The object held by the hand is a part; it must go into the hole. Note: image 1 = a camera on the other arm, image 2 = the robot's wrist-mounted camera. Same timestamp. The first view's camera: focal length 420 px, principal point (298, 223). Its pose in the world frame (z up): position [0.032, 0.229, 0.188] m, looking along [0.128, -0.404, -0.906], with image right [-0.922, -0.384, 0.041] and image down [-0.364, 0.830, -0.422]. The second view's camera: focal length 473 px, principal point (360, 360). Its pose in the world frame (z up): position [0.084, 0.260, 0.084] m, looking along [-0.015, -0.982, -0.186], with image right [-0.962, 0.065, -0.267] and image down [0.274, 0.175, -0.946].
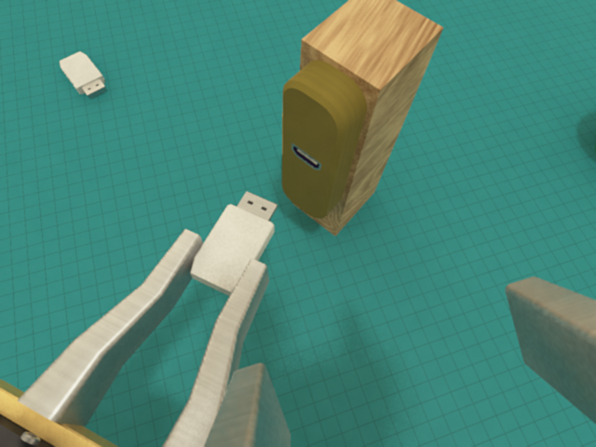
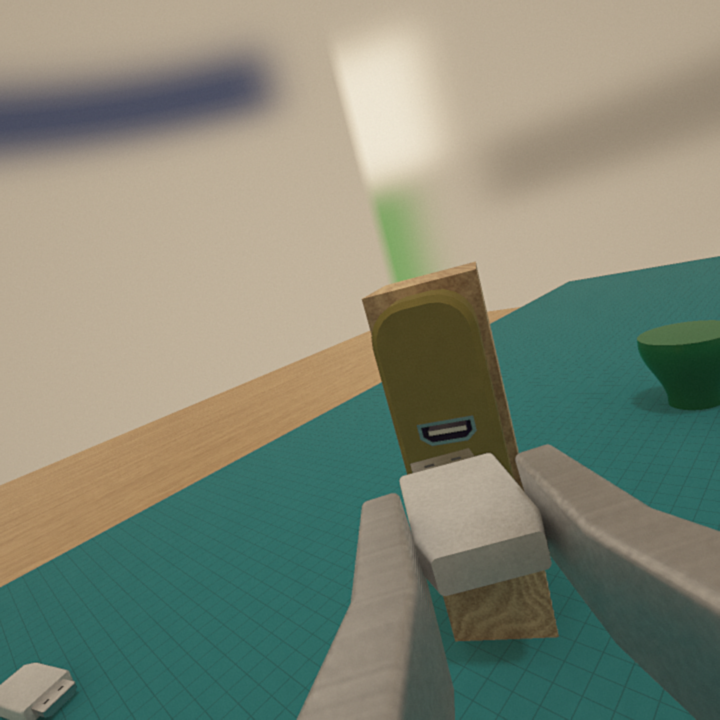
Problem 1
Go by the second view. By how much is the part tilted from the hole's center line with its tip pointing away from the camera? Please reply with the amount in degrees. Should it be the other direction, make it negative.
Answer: 8
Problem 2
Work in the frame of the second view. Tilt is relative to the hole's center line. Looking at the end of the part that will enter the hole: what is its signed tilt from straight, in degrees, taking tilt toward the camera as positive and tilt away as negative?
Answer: -8°
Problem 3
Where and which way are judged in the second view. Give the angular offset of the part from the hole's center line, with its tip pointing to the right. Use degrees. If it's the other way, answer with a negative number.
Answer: -13
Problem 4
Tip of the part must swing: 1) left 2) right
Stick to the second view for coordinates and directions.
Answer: 2
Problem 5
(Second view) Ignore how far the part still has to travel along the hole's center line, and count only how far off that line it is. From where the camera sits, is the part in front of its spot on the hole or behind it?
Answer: in front
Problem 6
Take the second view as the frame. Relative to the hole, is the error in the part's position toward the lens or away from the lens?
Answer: Toward the lens
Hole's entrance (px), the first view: (306, 158)
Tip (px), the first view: (262, 200)
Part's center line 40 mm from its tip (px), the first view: (212, 283)
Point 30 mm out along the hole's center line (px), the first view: (260, 202)
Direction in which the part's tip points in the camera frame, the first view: [0.42, -0.79, 0.44]
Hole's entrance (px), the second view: (447, 431)
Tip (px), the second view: (441, 464)
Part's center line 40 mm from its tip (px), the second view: (490, 561)
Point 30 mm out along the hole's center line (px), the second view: (440, 481)
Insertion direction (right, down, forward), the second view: [0.23, -0.25, 0.94]
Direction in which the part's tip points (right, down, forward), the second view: [-0.01, -0.14, 0.99]
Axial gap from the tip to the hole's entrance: 30.4 mm
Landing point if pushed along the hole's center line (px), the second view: (448, 417)
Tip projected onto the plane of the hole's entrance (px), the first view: (309, 154)
